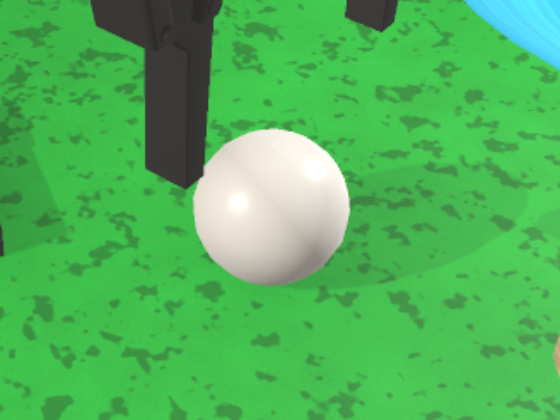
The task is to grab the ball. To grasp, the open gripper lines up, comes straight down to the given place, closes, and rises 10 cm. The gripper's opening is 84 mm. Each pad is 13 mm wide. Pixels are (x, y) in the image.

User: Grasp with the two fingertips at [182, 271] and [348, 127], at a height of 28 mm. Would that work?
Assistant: Yes
